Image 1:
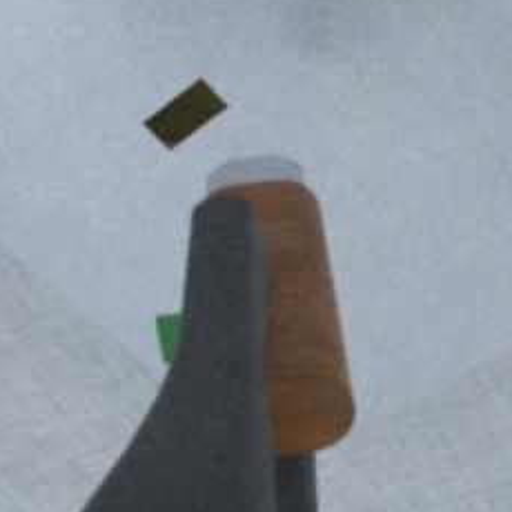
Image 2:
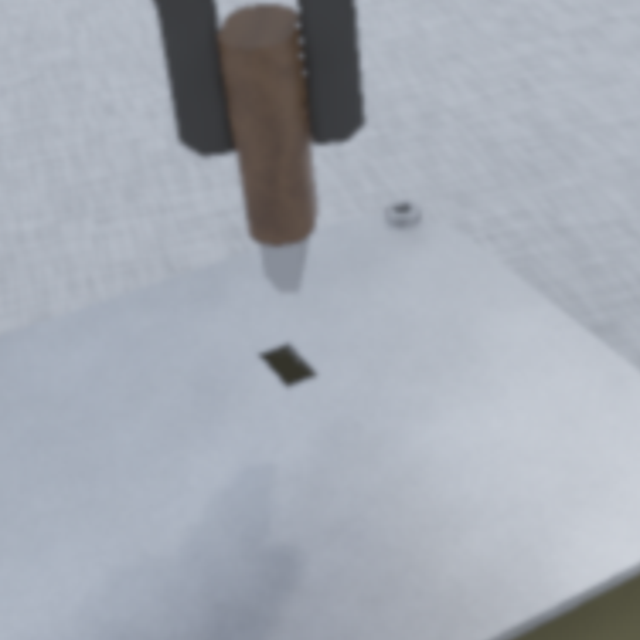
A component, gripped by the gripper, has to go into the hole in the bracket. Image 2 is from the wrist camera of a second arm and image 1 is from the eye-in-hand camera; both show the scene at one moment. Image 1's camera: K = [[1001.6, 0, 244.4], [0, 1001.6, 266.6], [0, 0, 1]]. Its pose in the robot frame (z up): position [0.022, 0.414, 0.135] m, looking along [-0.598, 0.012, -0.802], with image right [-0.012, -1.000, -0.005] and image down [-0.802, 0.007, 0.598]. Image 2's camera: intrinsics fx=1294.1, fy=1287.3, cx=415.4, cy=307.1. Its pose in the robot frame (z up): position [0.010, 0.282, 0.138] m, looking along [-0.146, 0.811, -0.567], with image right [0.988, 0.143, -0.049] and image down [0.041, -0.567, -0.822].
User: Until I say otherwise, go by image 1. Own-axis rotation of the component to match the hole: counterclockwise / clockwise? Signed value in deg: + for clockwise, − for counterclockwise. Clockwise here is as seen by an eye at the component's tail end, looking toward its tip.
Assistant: -34
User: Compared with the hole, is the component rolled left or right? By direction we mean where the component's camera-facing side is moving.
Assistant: right
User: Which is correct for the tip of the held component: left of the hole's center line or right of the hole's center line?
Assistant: right
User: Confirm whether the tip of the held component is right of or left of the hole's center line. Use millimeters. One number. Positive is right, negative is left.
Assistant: 8
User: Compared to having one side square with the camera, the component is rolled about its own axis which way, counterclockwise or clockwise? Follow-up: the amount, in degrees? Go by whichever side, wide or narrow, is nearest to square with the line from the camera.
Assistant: counterclockwise, 2°
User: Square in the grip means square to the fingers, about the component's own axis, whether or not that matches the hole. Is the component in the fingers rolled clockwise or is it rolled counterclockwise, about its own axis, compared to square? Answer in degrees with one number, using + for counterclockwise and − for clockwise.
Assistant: -10
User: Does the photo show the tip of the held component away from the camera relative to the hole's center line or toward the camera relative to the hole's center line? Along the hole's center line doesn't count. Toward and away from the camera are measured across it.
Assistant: toward
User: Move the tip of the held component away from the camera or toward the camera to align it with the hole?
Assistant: away
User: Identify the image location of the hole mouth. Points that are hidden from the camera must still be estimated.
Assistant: (185, 115)
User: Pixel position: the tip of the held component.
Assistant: (254, 167)
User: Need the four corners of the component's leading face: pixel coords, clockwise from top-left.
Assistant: (229, 159), (276, 154), (279, 175), (232, 180)
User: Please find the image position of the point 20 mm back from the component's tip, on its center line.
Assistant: (264, 288)
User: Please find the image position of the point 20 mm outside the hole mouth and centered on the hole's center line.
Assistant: (174, 207)
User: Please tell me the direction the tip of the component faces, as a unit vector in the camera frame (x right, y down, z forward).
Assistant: [-0.03, -0.59, 0.81]
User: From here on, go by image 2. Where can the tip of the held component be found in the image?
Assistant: (292, 282)
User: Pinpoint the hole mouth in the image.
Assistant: (287, 364)
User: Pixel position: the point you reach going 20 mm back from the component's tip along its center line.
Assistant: (274, 145)
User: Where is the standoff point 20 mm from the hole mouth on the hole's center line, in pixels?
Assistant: (272, 244)
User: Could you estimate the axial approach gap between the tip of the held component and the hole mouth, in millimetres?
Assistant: 20 mm
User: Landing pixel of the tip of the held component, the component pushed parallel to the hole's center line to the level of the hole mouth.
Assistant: (307, 402)
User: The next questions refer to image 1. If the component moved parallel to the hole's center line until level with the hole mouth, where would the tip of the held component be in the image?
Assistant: (254, 79)
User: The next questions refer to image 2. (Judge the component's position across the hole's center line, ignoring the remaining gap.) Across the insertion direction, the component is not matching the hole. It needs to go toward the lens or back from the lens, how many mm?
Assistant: Back from the lens, 9 mm.
